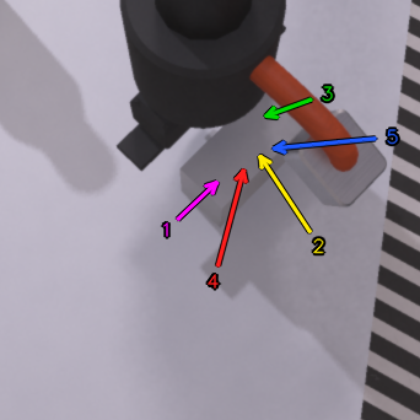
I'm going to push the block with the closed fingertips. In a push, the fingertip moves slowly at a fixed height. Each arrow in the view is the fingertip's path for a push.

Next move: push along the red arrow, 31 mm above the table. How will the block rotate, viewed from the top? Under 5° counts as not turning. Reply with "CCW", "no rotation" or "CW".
CW
